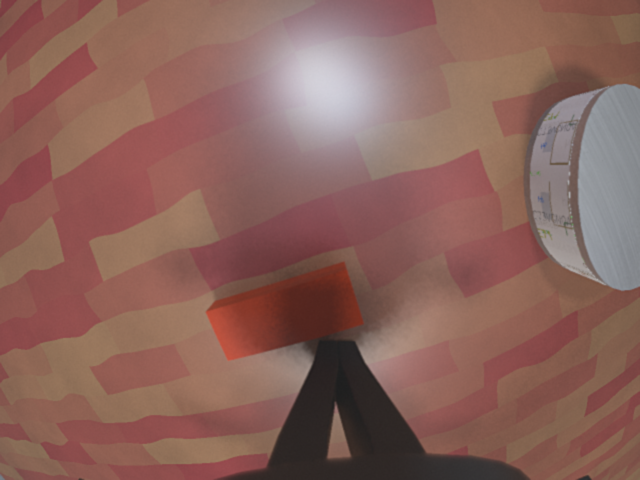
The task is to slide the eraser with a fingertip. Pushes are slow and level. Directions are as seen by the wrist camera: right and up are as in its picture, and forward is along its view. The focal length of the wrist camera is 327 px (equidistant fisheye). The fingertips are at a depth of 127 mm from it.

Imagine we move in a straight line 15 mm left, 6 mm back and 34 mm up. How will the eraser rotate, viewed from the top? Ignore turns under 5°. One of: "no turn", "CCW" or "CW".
CCW
